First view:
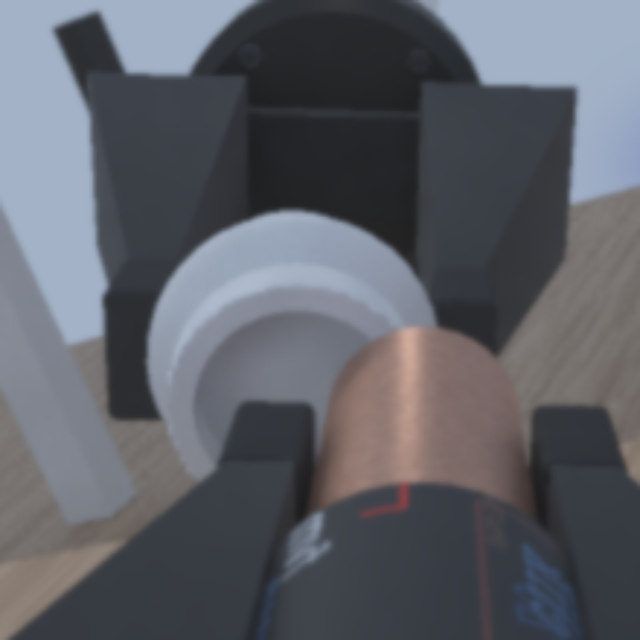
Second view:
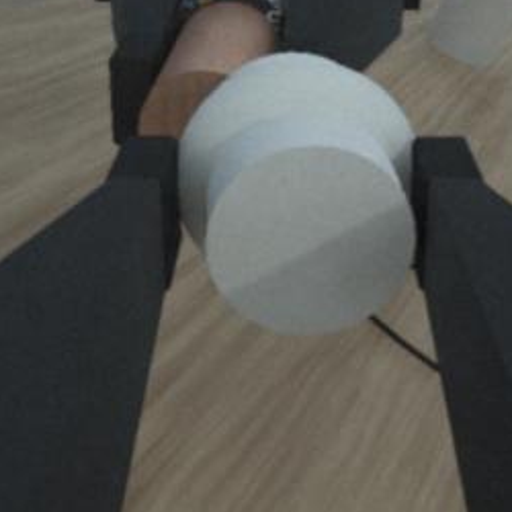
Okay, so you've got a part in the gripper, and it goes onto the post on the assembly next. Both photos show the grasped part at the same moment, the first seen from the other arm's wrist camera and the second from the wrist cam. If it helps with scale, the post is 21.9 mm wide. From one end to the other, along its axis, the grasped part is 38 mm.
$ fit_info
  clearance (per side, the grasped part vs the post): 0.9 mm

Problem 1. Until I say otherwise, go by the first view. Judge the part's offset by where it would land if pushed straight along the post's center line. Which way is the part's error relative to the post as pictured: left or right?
Left
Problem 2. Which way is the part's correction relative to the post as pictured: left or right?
Right
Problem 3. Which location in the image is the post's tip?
(423, 419)
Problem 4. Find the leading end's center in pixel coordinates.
(297, 409)
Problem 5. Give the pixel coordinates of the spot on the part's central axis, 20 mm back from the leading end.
(295, 350)
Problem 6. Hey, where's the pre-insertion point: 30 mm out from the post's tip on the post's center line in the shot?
(424, 335)
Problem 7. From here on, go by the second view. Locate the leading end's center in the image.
(290, 140)
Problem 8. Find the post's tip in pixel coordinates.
(204, 133)
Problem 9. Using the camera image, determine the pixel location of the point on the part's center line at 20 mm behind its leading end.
(300, 188)
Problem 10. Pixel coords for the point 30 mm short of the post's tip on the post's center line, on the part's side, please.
(179, 212)
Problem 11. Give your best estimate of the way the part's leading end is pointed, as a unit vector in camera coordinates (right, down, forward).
[-0.08, -0.36, 0.93]
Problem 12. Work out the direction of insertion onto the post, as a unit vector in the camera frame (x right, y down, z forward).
[0.02, -0.37, 0.93]
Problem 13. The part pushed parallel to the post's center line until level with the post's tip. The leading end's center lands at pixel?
(291, 135)
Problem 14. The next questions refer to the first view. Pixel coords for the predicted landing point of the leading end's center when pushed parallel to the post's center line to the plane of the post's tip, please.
(296, 416)
